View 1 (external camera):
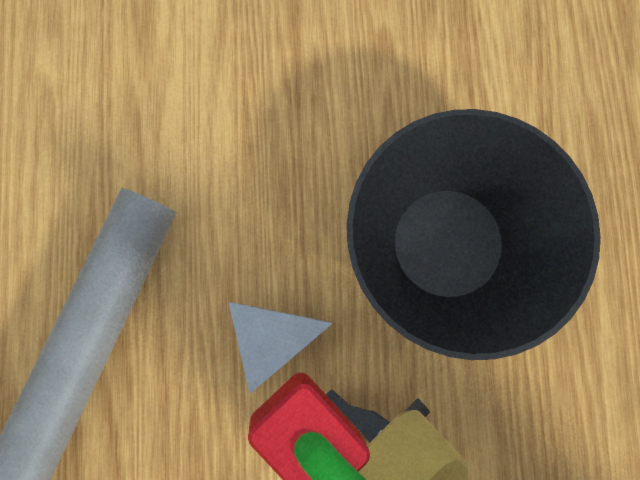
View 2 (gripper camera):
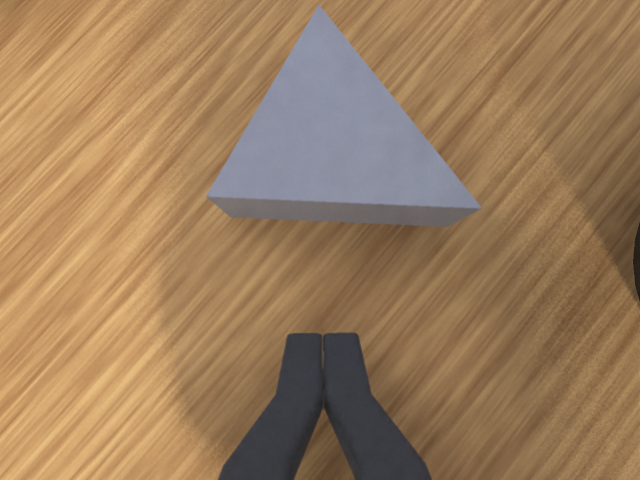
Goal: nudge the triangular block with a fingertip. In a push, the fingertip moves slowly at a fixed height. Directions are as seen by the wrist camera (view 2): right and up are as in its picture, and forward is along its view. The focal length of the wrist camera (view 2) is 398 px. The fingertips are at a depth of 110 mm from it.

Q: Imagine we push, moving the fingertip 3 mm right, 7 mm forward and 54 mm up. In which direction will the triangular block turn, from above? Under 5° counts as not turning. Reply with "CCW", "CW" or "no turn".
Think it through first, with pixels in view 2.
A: The push goes from [322, 344] to [333, 155].
In view 2, it goes mostly up.
The center of mass is at [333, 152]. Projected to the push's height, it's at [332, 158].
The push's line passes through the center of mass.
Pushing up, through the center of mass, slides it with almost no turn.
Answer: no turn

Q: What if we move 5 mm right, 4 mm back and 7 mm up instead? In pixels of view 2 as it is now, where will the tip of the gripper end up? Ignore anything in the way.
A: [342, 322]

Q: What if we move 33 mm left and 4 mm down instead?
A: [203, 360]

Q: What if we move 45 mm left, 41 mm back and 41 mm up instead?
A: [63, 170]
